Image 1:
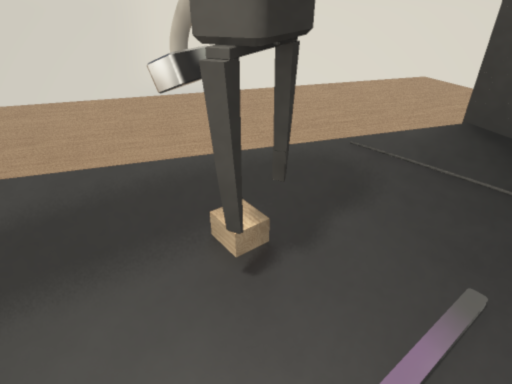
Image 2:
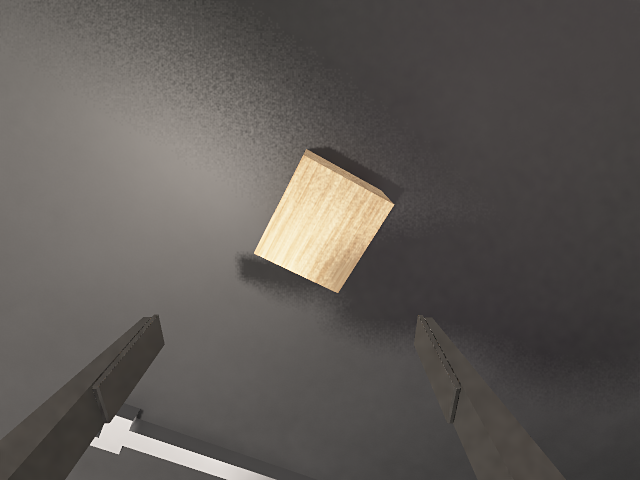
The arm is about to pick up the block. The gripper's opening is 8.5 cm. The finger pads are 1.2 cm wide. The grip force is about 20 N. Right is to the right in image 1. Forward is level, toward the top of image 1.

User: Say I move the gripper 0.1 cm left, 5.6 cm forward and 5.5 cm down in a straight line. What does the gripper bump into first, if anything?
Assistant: The block
